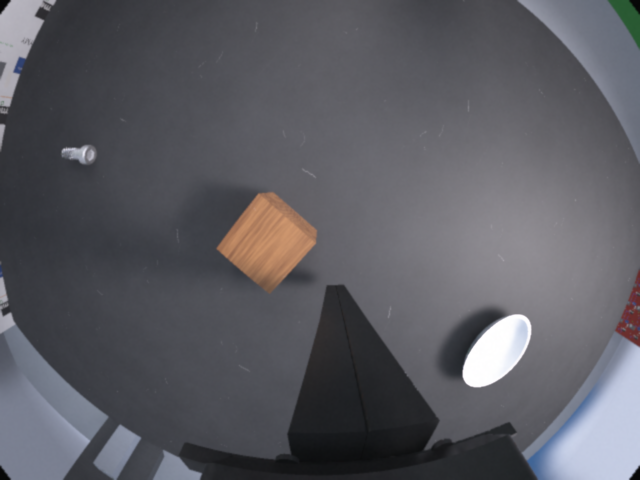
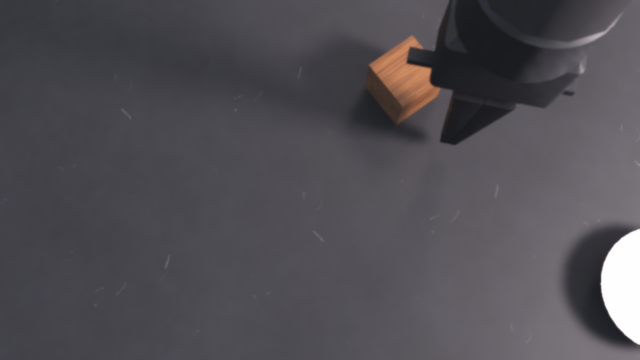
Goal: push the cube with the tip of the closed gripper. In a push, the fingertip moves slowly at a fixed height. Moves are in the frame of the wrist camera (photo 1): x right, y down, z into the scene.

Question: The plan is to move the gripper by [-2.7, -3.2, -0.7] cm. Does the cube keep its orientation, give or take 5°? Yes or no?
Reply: No
